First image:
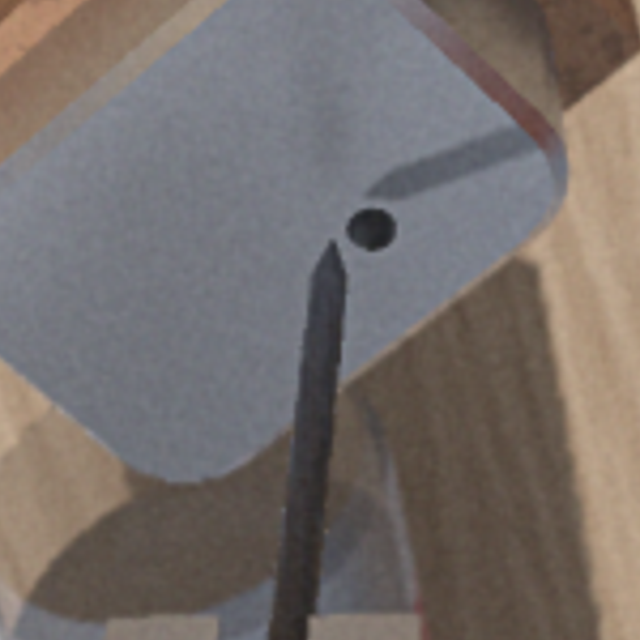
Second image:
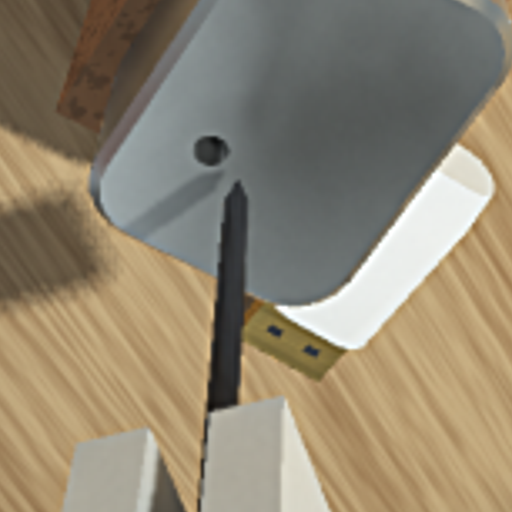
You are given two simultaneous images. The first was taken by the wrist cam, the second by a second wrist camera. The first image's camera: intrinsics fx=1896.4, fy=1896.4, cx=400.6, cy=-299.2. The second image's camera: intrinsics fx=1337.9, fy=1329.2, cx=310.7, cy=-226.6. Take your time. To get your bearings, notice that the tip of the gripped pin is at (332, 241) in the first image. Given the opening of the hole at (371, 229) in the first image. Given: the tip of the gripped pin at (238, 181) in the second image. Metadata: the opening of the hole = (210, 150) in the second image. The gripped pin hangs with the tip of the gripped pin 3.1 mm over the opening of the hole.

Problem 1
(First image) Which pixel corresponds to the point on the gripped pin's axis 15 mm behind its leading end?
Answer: (313, 430)

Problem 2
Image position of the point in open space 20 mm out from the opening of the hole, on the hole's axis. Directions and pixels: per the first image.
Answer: (364, 469)

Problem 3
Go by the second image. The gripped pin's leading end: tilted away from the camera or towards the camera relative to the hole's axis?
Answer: Away

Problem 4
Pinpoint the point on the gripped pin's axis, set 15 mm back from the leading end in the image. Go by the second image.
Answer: (229, 300)

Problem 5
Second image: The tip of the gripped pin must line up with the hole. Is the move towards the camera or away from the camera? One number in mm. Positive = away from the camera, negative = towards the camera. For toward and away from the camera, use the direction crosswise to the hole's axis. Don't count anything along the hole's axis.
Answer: -0.5

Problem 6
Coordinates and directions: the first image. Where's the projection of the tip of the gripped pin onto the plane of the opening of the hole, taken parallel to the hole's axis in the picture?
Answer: (334, 209)

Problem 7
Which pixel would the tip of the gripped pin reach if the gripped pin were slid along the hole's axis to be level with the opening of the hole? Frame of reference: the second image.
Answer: (240, 158)

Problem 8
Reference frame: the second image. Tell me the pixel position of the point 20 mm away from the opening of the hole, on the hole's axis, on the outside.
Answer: (189, 319)

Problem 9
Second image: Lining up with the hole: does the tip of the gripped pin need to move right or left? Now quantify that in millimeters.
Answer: 2.6 mm left

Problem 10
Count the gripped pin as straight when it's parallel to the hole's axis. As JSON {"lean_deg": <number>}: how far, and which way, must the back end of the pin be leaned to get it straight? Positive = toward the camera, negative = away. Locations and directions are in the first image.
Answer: {"lean_deg": 3}

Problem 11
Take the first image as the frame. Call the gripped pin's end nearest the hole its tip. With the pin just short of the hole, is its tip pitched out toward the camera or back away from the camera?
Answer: Out toward the camera

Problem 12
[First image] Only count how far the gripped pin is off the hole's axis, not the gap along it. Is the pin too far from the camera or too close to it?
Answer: Too close to the camera, by 1.3 mm.

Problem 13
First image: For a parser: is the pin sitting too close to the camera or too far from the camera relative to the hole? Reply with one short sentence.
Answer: It is too close to the camera.
